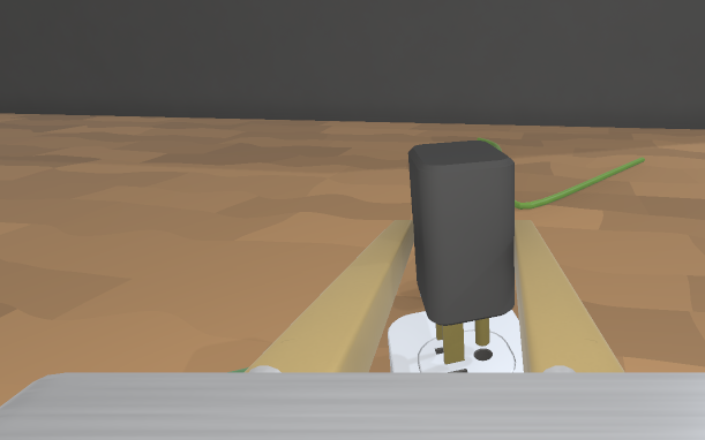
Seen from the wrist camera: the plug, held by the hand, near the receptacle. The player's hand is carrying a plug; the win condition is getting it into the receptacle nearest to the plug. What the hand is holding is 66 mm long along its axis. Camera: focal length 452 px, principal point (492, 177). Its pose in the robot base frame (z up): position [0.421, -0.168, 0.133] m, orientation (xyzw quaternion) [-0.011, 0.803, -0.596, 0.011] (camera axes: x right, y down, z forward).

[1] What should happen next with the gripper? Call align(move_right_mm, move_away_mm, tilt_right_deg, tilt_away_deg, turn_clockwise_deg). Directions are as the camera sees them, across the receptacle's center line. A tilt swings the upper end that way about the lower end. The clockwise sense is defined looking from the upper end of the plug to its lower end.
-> align(0.2, 0.0, 1, -1, 0)
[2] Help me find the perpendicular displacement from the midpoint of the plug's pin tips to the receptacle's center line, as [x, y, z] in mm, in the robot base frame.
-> [-0.2, 0.0, 0.0]
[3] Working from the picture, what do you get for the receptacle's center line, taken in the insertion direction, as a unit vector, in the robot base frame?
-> [0.00, 0.00, -1.00]
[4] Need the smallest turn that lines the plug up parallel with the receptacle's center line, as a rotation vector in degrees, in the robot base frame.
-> [-1, -1, 0]
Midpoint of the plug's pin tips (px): (465, 346)
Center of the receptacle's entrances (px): (466, 358)
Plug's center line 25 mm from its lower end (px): (462, 277)
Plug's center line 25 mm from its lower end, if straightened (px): (463, 278)
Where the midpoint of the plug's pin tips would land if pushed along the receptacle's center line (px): (465, 358)
